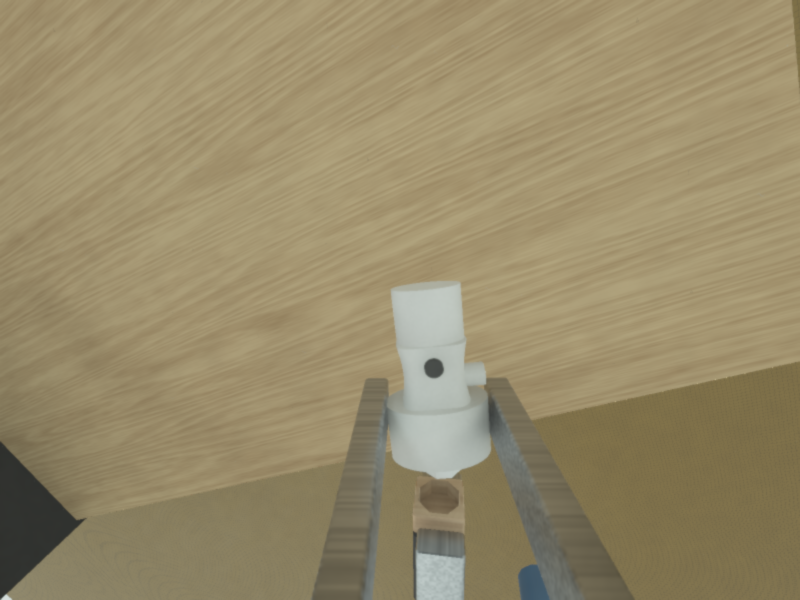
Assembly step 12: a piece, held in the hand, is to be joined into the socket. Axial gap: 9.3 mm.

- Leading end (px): (442, 465)
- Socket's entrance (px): (439, 495)
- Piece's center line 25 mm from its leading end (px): (436, 400)
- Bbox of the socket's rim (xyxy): [418, 479, 459, 514]
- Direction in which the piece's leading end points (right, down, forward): [0.11, 0.97, 0.21]
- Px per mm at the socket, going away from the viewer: 2.4
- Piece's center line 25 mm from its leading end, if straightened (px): (443, 401)
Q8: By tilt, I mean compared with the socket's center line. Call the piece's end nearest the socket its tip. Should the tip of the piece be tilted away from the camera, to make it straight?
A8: Yes
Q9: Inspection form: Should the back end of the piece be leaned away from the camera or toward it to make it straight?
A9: The back end should be leaned 2° toward the camera.
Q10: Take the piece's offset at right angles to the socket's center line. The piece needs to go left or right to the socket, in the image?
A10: Left
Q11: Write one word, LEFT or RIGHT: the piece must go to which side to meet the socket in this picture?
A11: LEFT
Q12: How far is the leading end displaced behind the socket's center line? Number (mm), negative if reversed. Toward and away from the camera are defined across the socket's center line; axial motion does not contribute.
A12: +3.8
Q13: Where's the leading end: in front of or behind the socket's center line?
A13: Behind
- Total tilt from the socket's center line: 6°
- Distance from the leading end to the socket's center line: 4.0 mm
